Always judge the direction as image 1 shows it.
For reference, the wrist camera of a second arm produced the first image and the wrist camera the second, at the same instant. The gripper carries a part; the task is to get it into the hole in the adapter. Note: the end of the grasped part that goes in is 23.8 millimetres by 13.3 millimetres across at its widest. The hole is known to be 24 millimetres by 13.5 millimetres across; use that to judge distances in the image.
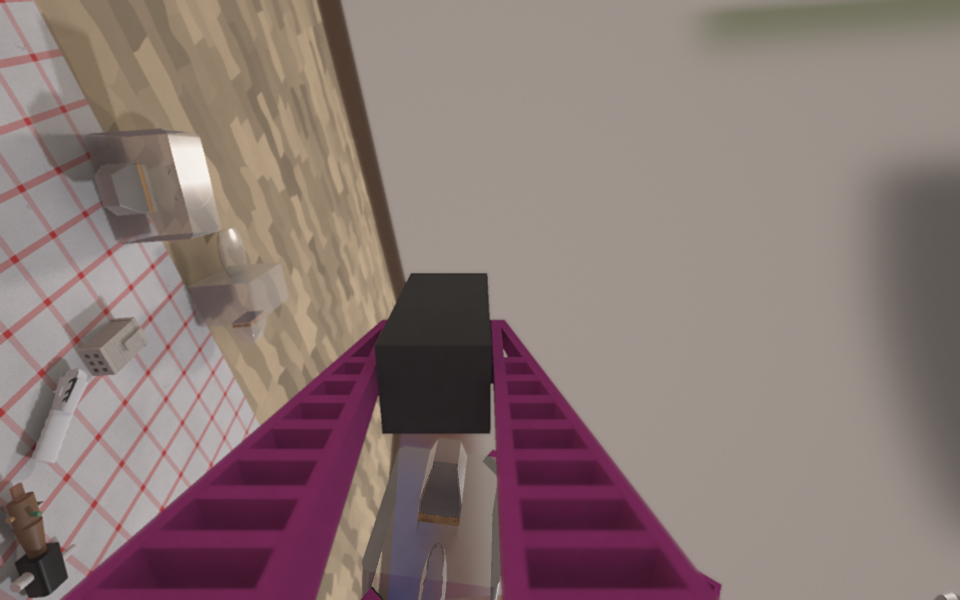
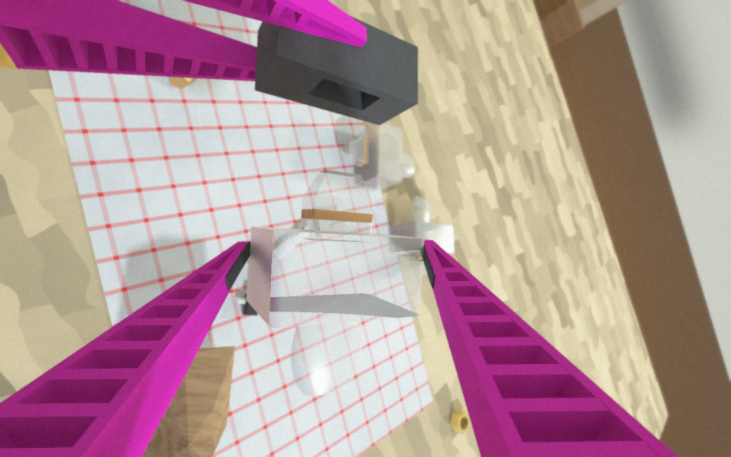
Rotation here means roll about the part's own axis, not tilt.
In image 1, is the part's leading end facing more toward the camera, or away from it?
toward
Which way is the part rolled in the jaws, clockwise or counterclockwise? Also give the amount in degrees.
29.2 degrees counterclockwise
